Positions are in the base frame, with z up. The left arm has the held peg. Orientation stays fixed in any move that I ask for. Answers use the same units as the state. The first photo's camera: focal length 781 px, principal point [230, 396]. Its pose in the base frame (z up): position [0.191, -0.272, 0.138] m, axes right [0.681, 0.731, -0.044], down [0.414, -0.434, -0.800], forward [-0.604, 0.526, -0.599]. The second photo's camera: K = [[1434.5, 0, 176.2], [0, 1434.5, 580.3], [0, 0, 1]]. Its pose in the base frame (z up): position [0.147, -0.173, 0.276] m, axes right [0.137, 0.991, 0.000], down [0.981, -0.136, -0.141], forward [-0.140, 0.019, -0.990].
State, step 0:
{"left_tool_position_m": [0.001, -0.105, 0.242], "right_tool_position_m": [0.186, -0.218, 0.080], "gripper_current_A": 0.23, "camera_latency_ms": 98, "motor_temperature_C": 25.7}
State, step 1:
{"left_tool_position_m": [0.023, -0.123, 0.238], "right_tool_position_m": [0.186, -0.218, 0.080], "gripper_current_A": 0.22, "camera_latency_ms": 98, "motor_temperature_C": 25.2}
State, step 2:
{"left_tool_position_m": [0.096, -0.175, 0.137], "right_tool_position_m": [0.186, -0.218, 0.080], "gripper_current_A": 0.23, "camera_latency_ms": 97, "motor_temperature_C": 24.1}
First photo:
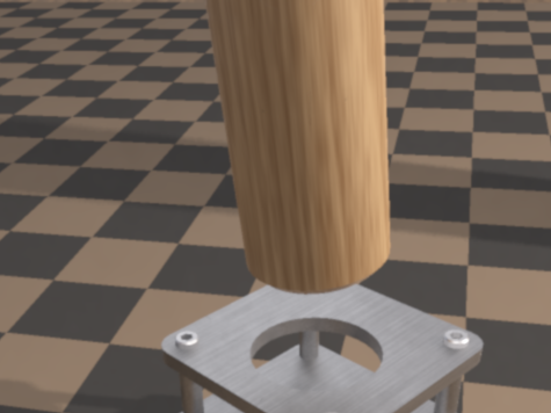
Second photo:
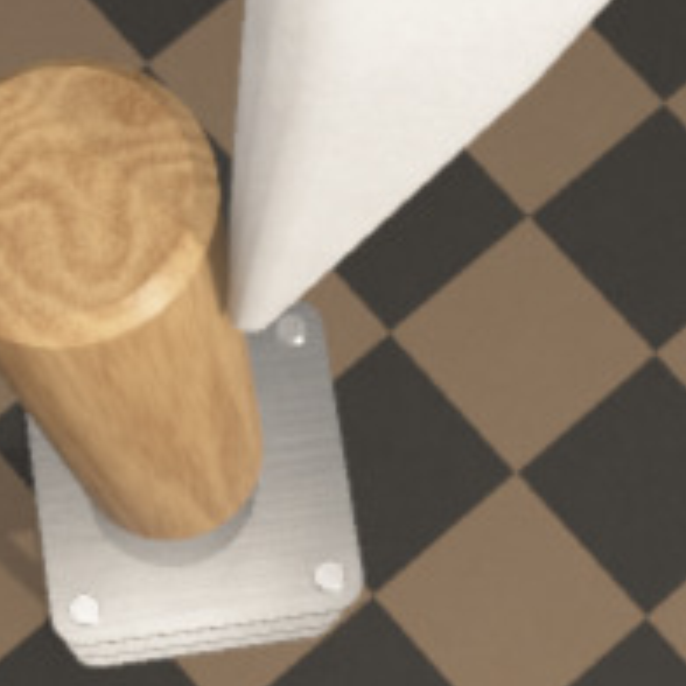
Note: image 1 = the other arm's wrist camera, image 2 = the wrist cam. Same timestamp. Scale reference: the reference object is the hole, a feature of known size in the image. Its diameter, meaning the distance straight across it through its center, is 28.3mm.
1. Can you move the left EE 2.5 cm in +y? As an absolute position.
[0.096, -0.150, 0.137]
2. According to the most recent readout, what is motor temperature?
24.1 C
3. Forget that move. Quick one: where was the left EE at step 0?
[0.001, -0.105, 0.242]
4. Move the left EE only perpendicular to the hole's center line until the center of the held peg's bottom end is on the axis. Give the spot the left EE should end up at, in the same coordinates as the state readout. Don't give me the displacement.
[0.096, -0.175, 0.137]
